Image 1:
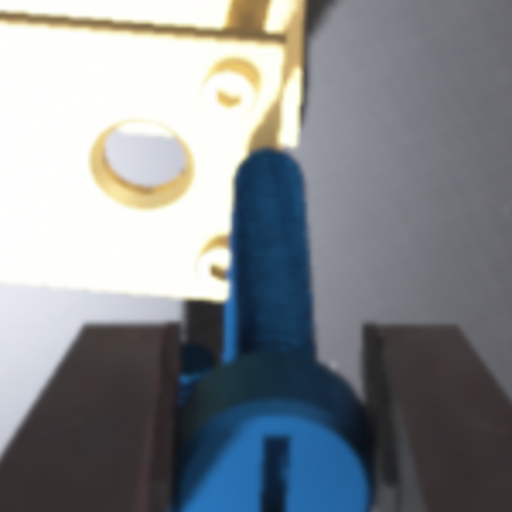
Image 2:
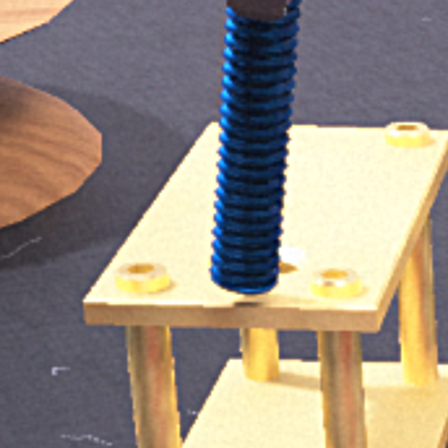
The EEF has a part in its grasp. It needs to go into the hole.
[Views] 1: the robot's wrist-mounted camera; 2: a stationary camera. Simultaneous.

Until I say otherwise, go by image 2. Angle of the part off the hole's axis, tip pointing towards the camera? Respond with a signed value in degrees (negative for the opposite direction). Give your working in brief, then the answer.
If it were straight, the part would be seen about 71° from end-on
It's seen about 64° from end-on
Its back end leans 71 - 64 = 7° towards the camera, so its tip points away from the camera
Answer: -7

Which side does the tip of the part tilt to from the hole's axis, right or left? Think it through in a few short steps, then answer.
Tip at [243, 281]
30 mm back along its center line: [261, 34]
If it were straight, that would be at [221, 22]
The difference has a component of 38.6 px right
At about 9.45 px/mm, that's 38.6 / 9.45 = 4.1 mm
Its back end leans asin(4.1 / 30) = 8° that way, so its tip points left
Answer: left

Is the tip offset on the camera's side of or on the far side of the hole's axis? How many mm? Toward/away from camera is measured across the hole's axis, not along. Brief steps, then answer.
Image 2: tip at [243, 281], hole at [259, 260]
Image 1: tip at [267, 179], hole at [141, 165]
Let g be the gap along the axis, d the offset away from image 2's camera, and s the offset to the right in image 2
s ≈ -1.9 mm
In image 2 it looks -2.2 mm out along the axis: 0.95 g + 0.33 d = -2.2
In image 1 it looks 13.2 mm across the axis (right is positive): -0.9 d - 0.44 s = 13.2
Solving: g = 2.5 mm, d = -13.7 mm
Answer: 13.7 mm to the camera's side
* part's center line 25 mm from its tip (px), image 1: [269, 290]
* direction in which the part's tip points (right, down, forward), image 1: [-0.06, -0.30, 0.95]
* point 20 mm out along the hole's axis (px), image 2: [245, 97]
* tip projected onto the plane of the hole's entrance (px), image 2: [245, 300]
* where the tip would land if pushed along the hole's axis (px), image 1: [269, 168]
